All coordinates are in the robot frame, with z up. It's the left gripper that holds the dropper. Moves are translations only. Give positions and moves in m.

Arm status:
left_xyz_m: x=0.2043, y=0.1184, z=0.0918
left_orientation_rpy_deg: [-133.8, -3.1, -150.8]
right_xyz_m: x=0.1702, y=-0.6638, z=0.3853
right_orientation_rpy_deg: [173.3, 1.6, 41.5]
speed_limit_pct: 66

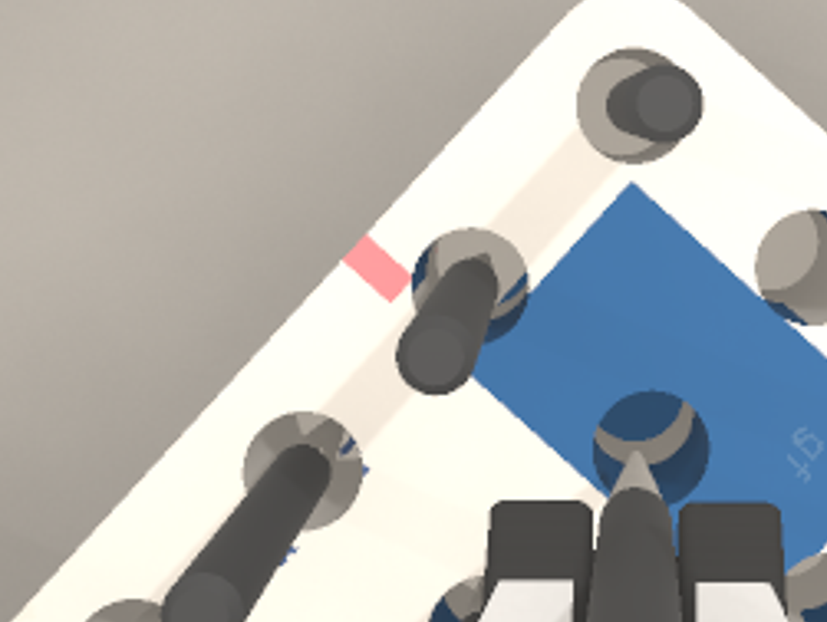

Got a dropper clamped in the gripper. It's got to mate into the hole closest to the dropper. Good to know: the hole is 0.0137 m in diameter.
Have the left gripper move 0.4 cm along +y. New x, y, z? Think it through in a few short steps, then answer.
Now at x=0.2043, y=0.1184, z=0.0918
Move by x=0.0000, y=0.0040, z=0.0000
x: 0.2043 + 0.0000 = 0.2043
y: 0.1184 + 0.0040 = 0.1224
z: 0.0918 + 0.0000 = 0.0918
Answer: x=0.2043, y=0.1224, z=0.0918
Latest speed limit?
66%
